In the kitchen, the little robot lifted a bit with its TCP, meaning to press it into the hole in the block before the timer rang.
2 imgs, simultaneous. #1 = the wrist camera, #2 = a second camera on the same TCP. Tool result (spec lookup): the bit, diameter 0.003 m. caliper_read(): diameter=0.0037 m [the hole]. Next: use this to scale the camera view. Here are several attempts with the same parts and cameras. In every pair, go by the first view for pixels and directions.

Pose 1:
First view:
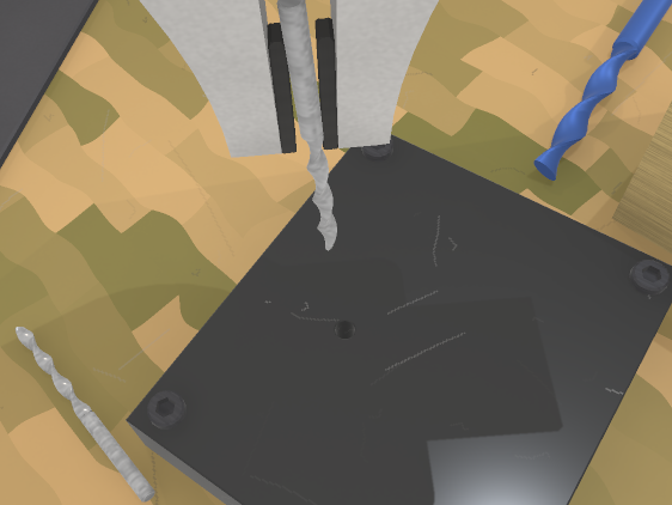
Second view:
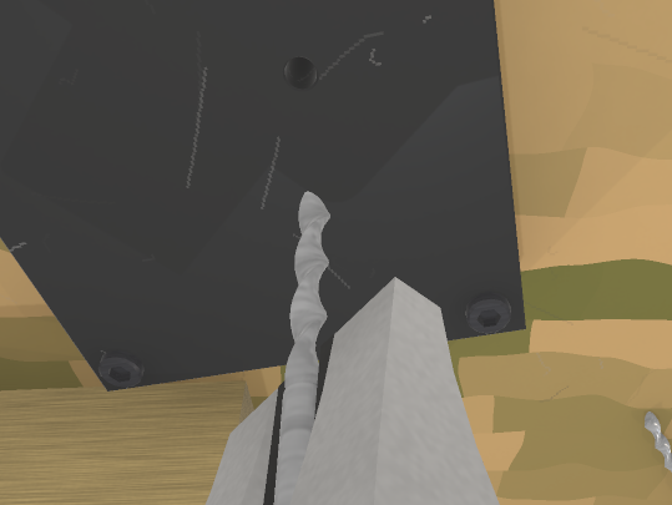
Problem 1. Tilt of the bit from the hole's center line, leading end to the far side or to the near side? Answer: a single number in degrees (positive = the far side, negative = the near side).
0

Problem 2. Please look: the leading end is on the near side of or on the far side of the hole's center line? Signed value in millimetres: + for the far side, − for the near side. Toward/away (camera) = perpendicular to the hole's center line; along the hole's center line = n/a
2.7

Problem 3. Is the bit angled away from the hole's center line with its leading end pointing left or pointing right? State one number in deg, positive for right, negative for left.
3

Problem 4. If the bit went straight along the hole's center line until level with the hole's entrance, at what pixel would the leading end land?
(333, 316)

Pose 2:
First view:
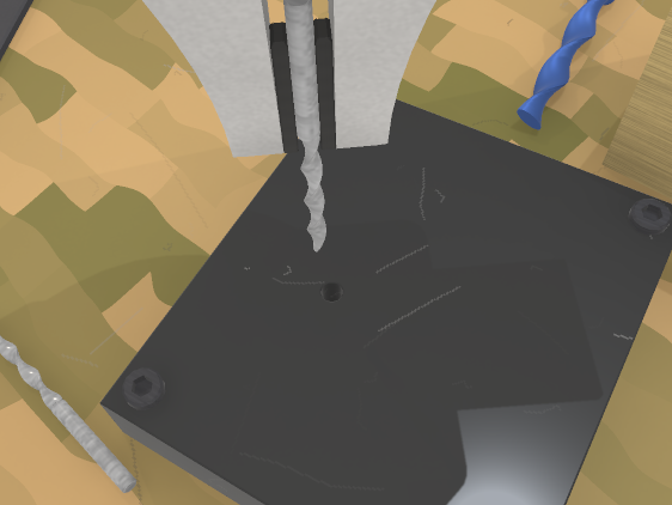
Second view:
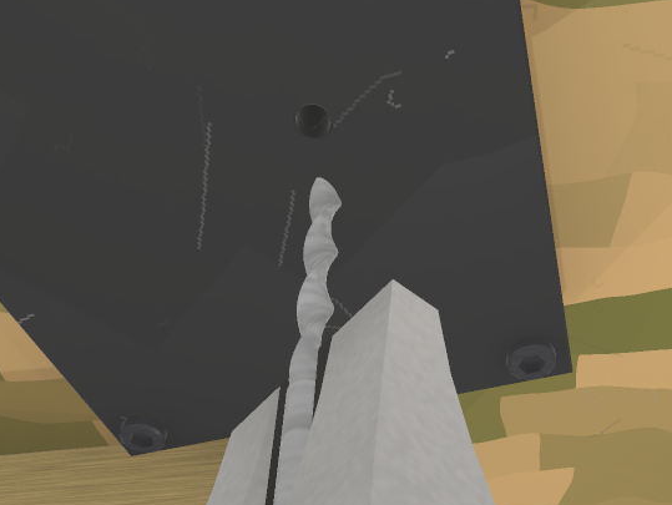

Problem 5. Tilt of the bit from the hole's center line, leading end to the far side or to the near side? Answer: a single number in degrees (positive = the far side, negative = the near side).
0

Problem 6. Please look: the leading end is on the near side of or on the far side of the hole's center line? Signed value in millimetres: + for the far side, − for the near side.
1.4

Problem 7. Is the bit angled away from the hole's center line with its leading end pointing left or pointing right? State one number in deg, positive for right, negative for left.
0

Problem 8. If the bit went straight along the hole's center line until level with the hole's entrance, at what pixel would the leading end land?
(321, 285)

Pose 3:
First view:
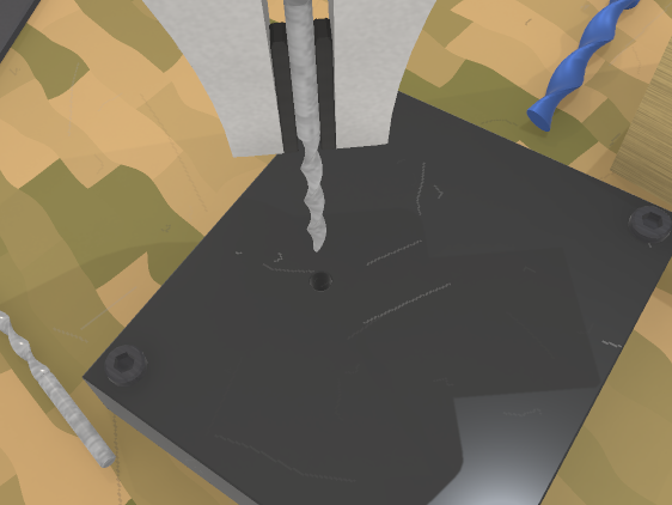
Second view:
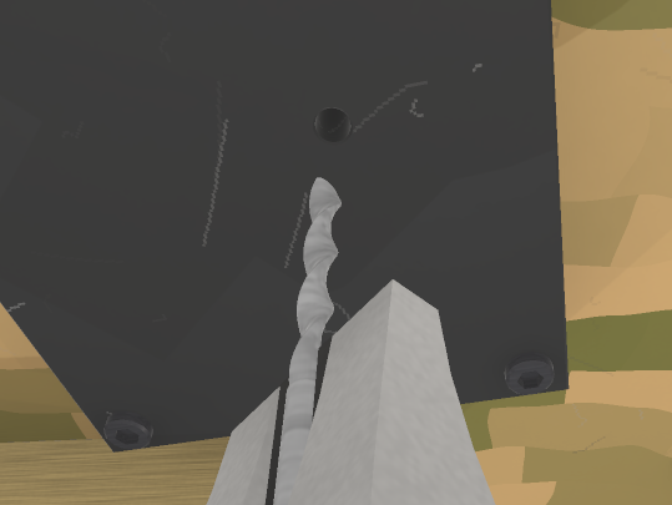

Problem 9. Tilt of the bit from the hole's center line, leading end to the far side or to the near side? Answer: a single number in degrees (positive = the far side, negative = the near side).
0

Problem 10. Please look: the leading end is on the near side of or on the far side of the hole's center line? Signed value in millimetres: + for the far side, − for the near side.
0.0

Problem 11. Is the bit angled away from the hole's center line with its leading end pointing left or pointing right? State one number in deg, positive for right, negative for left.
0

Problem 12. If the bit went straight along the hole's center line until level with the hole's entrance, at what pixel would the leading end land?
(320, 280)

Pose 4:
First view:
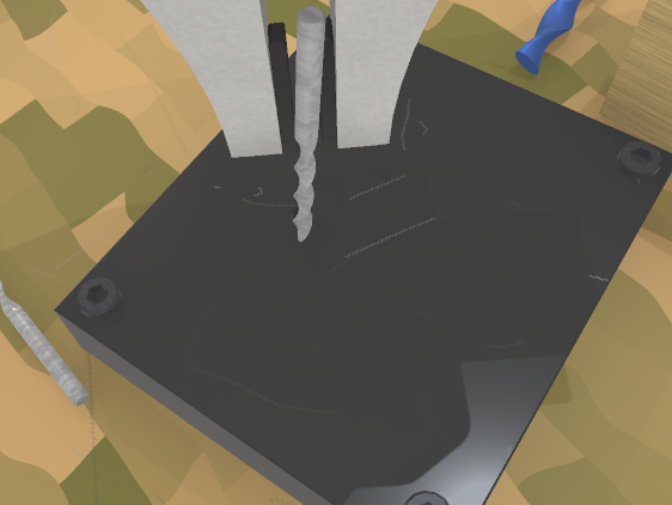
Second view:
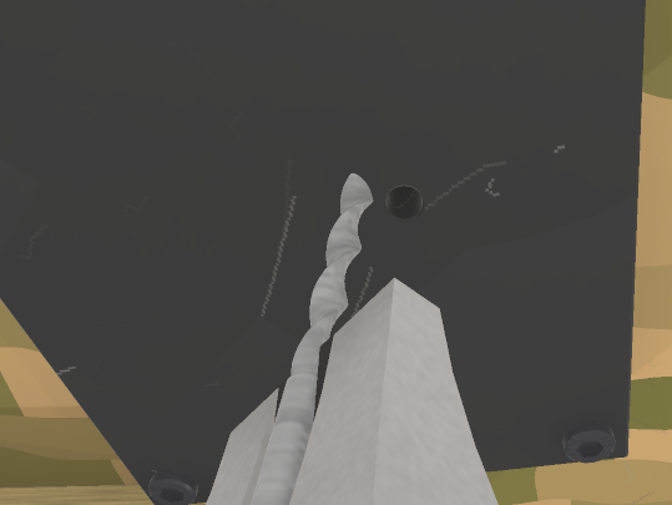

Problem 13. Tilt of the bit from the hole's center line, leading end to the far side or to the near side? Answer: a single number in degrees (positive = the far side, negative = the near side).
4

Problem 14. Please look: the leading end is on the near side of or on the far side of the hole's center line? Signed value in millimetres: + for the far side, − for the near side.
-5.6

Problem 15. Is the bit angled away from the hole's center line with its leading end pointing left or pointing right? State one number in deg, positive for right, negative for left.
-3

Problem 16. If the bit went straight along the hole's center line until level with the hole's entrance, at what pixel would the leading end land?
(302, 243)

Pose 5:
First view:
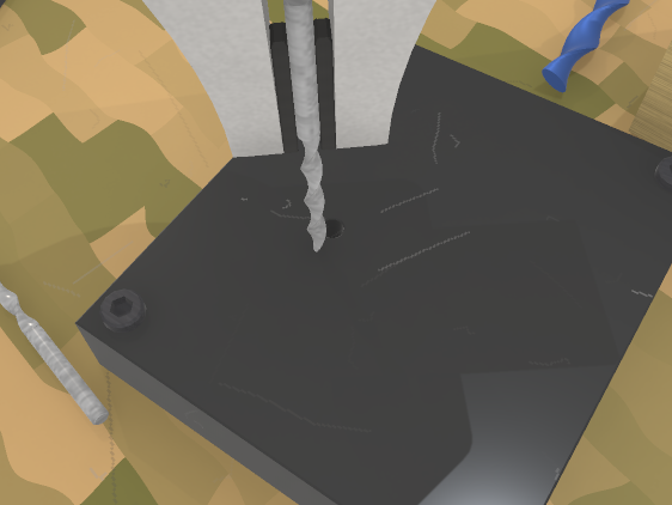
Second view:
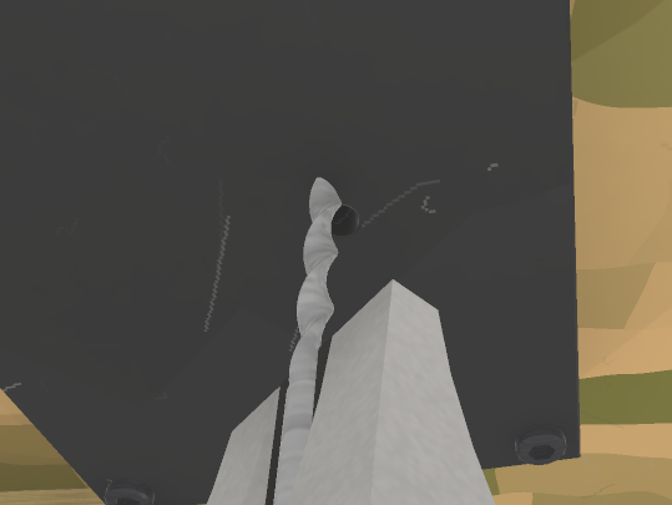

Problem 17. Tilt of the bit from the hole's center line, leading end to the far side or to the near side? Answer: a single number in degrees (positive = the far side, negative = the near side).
2

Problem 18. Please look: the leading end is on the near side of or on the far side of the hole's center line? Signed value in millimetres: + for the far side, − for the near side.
-3.7

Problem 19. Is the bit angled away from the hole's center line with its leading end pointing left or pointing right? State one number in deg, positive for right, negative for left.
2

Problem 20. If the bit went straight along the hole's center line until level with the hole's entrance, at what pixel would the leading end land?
(317, 246)
